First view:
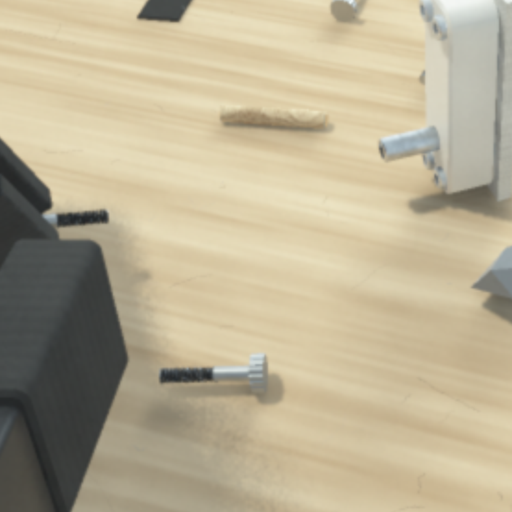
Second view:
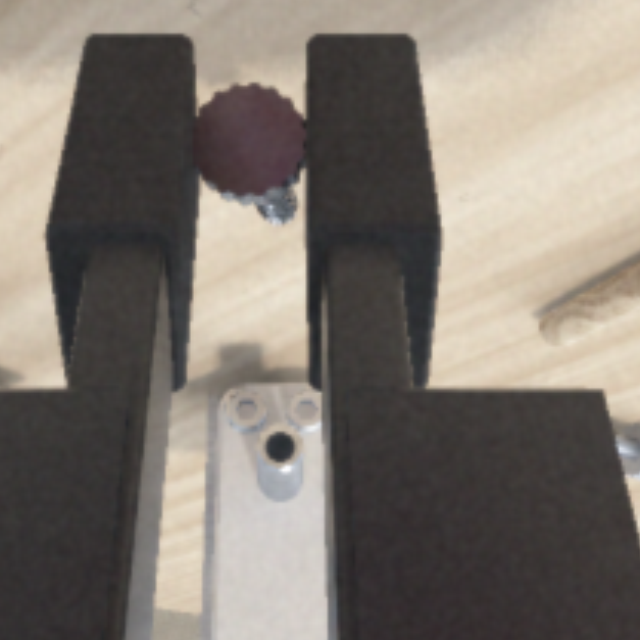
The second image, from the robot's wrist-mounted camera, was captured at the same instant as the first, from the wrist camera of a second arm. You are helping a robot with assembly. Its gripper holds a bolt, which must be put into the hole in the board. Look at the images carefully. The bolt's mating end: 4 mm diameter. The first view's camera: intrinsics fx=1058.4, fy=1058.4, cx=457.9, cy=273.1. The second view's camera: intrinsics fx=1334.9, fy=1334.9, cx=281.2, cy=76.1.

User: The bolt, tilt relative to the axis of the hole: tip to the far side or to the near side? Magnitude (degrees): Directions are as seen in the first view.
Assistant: 14 degrees to the far side

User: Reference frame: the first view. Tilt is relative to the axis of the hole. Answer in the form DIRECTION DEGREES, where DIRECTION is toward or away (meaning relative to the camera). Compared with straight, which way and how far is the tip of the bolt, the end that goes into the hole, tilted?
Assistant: away 14

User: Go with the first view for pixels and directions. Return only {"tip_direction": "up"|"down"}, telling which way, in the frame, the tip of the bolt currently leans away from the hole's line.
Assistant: {"tip_direction": "down"}

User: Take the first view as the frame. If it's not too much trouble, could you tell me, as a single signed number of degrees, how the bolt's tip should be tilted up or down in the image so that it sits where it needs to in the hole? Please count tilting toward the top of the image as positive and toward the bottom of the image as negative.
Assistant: +8°

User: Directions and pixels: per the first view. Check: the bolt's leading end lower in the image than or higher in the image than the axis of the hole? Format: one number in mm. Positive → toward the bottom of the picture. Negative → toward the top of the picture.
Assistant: 0.2

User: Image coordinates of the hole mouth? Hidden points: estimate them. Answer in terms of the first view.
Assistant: (381, 150)

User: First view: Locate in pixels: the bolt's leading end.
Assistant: (107, 216)

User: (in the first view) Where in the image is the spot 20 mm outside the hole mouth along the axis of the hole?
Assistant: (313, 166)

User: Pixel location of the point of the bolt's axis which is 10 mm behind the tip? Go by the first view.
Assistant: (68, 219)

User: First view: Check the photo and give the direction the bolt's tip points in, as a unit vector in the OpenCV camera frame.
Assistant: [0.85, -0.12, 0.51]

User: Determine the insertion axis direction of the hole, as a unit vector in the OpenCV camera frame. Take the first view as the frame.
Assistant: [0.93, -0.25, 0.27]

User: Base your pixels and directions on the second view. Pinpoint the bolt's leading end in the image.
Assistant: (278, 206)

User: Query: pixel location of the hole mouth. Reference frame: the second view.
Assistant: (280, 446)

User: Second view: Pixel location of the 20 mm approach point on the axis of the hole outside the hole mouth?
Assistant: (280, 401)

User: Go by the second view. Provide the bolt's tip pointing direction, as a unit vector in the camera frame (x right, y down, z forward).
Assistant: [0.10, 0.30, 0.95]

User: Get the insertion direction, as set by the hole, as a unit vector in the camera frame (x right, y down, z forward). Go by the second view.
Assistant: [0.00, 0.54, 0.84]

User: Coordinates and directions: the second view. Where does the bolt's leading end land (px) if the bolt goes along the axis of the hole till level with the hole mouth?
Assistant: (279, 445)

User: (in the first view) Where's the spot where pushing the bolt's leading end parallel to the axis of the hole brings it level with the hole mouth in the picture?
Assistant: (381, 151)

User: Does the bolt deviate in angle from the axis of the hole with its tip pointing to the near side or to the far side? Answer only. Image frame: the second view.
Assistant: far side

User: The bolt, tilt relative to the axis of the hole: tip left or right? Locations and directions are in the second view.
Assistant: right
